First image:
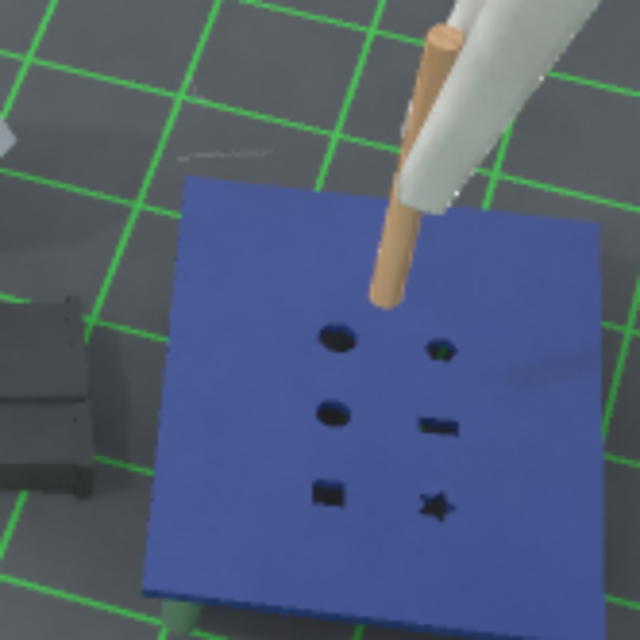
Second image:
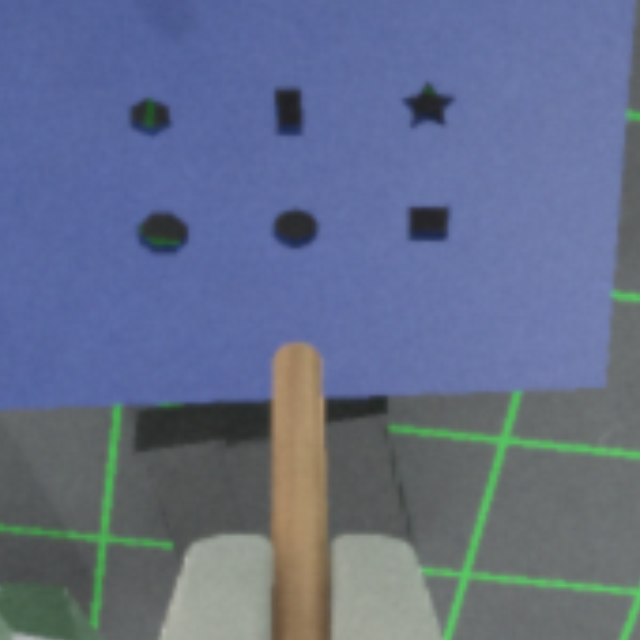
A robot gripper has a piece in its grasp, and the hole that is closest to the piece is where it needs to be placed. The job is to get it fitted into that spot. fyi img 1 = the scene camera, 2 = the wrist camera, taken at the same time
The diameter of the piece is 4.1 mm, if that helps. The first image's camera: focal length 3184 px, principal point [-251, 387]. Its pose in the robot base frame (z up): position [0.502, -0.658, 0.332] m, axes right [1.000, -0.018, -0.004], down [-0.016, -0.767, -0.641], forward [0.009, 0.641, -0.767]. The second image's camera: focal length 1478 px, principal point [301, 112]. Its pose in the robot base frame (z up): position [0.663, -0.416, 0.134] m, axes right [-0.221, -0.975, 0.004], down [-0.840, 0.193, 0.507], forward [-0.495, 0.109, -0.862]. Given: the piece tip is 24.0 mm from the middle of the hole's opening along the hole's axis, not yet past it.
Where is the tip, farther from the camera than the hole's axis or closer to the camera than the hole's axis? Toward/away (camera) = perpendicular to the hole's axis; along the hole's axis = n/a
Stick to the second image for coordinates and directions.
closer
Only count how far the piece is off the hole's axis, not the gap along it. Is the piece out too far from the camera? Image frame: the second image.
No
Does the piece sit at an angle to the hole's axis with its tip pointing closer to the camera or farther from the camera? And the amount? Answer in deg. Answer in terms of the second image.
0°
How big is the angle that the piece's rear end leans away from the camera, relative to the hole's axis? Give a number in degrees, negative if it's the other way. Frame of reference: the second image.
0
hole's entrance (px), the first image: [333, 413]
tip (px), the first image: [385, 296]
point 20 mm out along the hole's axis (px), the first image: [355, 312]
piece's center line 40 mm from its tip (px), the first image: [438, 66]
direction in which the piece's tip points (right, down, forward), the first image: [0.00, 0.64, 0.77]
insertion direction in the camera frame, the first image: [0.00, 0.64, 0.77]
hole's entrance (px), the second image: [295, 228]
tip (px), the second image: [297, 361]
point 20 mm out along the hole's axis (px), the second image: [295, 359]
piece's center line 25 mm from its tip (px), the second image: [300, 593]
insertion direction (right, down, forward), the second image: [0.00, -0.51, 0.86]
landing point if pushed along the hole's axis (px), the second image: [296, 202]
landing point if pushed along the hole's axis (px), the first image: [357, 418]
